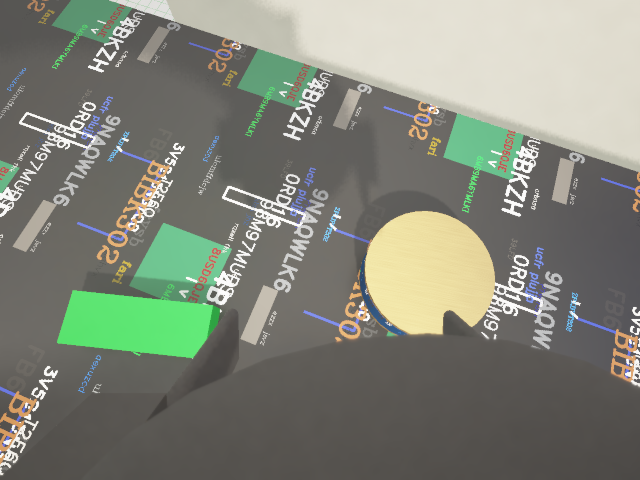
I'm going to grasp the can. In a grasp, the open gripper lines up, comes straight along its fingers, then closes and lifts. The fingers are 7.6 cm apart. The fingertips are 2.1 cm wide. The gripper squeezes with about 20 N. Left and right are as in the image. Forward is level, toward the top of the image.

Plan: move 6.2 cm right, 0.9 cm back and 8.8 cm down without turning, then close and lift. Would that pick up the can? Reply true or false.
false
